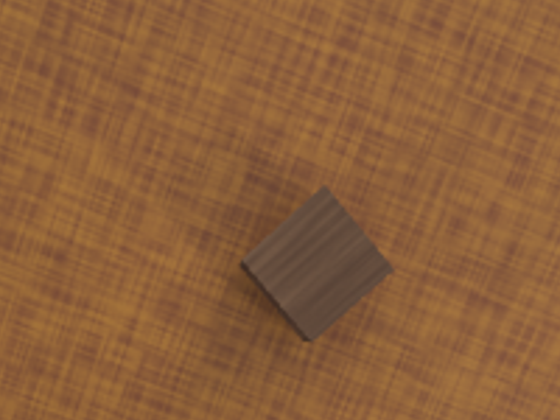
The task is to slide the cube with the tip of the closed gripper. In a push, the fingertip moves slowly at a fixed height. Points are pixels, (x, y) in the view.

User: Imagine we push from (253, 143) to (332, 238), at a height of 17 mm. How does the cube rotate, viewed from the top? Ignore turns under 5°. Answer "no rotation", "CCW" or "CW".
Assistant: CW
